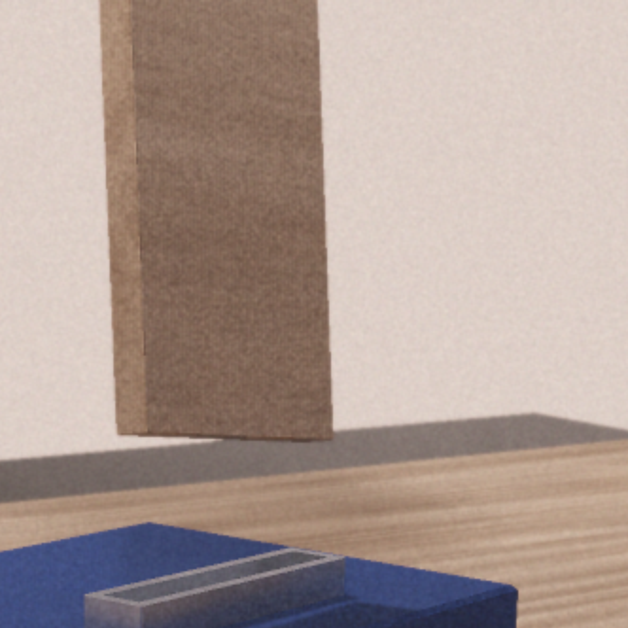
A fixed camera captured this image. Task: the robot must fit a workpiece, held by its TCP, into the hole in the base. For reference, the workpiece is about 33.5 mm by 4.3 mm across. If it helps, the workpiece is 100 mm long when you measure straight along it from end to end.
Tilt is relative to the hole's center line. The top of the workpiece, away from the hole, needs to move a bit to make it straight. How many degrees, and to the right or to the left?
3.3° to the right

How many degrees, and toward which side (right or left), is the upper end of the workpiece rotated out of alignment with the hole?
3.3° to the left

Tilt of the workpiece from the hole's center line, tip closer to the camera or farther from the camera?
Closer

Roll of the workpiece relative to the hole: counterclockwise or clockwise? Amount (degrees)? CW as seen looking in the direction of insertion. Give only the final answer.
0.0°

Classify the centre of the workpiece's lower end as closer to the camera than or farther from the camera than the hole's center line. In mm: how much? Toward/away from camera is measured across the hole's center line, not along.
Farther, 1 mm

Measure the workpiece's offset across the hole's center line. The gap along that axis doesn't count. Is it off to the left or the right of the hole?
right

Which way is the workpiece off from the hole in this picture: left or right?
right

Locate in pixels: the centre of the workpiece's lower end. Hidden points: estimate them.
[230, 438]

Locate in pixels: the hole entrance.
[220, 575]

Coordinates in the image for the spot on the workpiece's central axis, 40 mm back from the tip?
[216, 77]

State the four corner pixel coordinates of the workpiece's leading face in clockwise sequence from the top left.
[116, 435], [147, 433], [333, 440], [304, 442]

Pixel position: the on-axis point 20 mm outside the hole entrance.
[224, 398]

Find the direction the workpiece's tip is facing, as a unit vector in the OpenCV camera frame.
[0.03, 1.00, 0.05]

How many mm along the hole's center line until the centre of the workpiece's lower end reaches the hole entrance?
16 mm

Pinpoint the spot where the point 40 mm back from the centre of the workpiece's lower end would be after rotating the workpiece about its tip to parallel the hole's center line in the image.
[237, 70]

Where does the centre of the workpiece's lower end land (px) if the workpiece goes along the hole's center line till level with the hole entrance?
[227, 574]

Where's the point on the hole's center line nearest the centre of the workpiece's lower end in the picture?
[223, 439]
